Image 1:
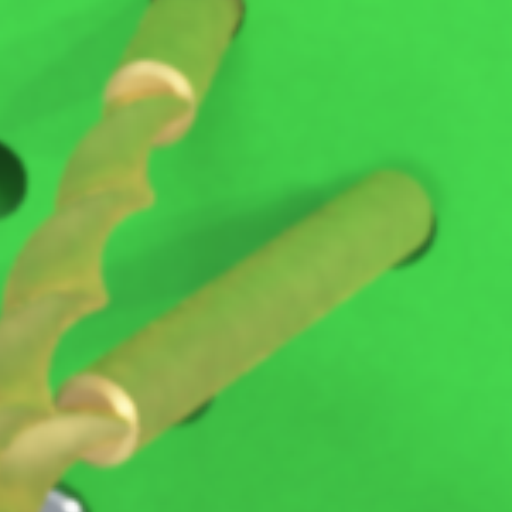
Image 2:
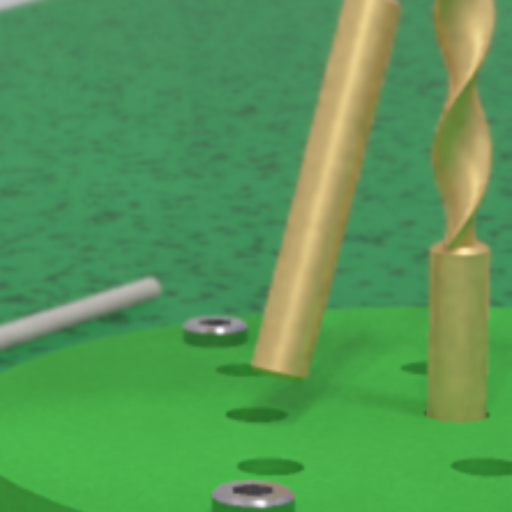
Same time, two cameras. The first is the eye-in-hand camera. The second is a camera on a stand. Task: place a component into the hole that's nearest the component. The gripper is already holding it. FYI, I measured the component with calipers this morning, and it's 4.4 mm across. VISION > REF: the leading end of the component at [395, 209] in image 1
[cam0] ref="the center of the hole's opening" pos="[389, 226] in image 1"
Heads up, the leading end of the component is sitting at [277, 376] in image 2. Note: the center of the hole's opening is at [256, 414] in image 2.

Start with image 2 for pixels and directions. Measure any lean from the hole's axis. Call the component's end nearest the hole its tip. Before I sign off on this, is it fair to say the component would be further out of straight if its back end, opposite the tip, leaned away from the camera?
Yes
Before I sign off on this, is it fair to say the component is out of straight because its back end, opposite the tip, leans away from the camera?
Yes
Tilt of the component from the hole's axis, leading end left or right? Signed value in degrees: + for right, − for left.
-14
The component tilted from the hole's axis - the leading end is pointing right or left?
Left
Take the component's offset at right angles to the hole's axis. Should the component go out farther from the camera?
Yes
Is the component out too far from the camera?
No
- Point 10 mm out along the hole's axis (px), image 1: [362, 307]
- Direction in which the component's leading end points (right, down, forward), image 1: [0.57, -0.41, 0.71]
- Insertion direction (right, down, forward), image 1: [0.28, -0.52, 0.81]
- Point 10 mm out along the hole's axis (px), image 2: [256, 294]
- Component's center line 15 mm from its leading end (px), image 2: [324, 193]
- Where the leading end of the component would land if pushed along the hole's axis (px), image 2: [277, 421]
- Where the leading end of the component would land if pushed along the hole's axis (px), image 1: [404, 180]
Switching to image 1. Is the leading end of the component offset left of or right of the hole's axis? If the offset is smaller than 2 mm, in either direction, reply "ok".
ok
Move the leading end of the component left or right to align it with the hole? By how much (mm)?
0.0 mm
